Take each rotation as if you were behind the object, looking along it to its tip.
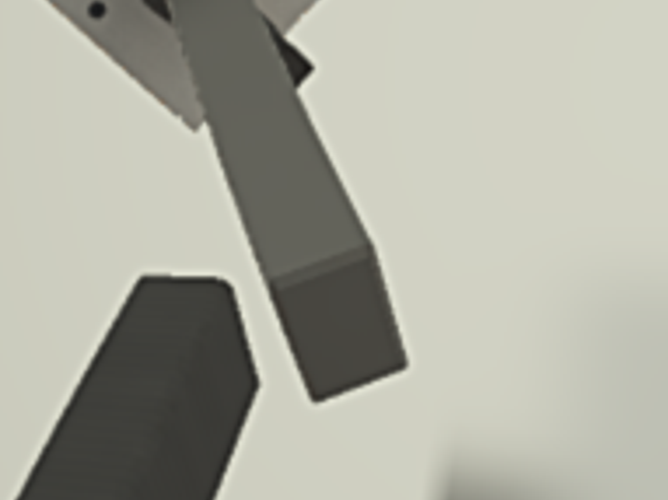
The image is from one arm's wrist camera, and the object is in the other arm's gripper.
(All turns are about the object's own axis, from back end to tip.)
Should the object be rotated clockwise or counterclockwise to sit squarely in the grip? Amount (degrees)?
Clockwise, 27 degrees
